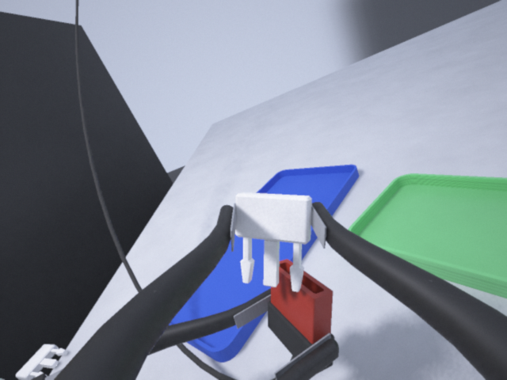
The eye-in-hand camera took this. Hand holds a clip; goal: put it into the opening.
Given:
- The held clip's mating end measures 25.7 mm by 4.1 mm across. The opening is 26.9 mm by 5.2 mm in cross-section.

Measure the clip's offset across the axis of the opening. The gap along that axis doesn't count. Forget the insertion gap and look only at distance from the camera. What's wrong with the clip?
Too close to the camera.
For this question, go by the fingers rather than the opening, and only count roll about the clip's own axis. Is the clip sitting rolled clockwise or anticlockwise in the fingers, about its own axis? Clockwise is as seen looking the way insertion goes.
clockwise
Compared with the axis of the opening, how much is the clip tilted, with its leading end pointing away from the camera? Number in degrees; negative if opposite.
-8
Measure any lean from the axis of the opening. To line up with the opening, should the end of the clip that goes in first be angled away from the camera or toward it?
away
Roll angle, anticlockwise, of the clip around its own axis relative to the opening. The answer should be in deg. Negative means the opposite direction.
+41
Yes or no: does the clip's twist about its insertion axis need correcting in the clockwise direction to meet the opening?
Yes
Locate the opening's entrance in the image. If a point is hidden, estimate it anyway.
[299, 276]
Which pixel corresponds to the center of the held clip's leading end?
[271, 284]
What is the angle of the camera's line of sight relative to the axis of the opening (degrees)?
60
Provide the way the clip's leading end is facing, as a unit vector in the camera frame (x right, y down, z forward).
[-0.01, 0.99, 0.10]
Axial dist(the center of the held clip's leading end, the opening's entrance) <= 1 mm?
yes
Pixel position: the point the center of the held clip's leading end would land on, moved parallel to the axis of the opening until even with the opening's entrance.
[271, 286]
